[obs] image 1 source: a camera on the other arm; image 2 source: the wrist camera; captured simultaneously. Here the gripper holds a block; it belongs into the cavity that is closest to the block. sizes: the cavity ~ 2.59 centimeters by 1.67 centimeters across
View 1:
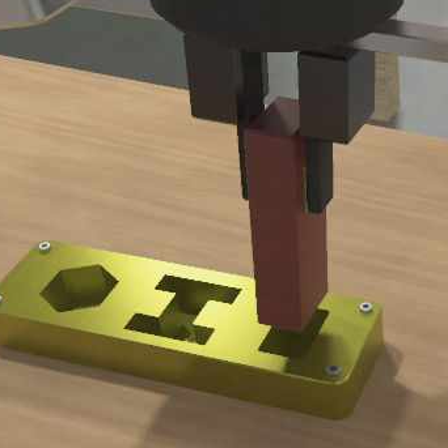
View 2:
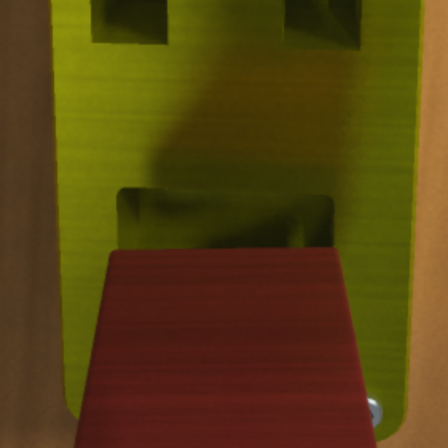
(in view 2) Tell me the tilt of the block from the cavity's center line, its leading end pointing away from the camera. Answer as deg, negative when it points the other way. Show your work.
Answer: If it were straight, the block would be seen about 35° from end-on
It's seen about 37° from end-on
Its rear end leans 37 - 35 = 2° away from the camera, so its leading end points towards the camera
Final answer: -2

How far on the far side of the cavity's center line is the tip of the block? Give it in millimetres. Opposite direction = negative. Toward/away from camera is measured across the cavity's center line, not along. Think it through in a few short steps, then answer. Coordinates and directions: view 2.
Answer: View 2: leading end at [224, 306], cavity at [224, 254]
View 1: leading end at [293, 308], cavity at [294, 330]
Let g be the gap along the axis, d the offset away from view 2's camera, and s the offset to the right in view 2
s ≈ 0.8 mm
In view 2 it looks 5.3 mm out along the axis: 0.54 g + 0.84 d - 0.01 s = 5.3
In view 1 it looks 7.3 mm out along the axis: 0.74 g - 0.38 d + 0.55 s = 7.3
Solving: g = 9.4 mm, d = 0.3 mm
Final answer: 0.3

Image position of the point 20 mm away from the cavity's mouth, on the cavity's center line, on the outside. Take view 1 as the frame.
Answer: [288, 285]

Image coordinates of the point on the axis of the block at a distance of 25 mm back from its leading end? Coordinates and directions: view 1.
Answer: [290, 246]

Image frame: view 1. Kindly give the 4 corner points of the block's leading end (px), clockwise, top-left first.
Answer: [287, 285], [325, 293], [299, 332], [260, 324]

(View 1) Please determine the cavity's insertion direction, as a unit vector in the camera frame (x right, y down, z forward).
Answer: [0.02, 0.74, 0.67]

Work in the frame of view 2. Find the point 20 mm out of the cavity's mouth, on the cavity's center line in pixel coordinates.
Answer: [206, 369]

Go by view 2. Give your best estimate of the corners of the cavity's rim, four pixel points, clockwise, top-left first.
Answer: [116, 186], [334, 195], [331, 321], [119, 311]

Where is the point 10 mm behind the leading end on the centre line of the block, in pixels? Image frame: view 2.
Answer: [224, 371]

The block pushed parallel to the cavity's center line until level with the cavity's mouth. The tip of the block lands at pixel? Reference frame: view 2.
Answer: [231, 257]

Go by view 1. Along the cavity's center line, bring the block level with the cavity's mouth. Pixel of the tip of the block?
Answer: [296, 329]
